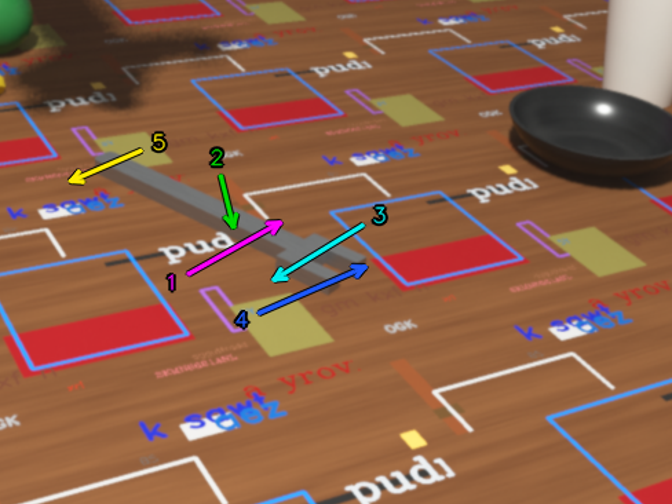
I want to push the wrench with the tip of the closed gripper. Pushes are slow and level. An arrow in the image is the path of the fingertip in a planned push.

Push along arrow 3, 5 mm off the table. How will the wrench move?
It slides, and turns clockwise by about 30° (seen from above).
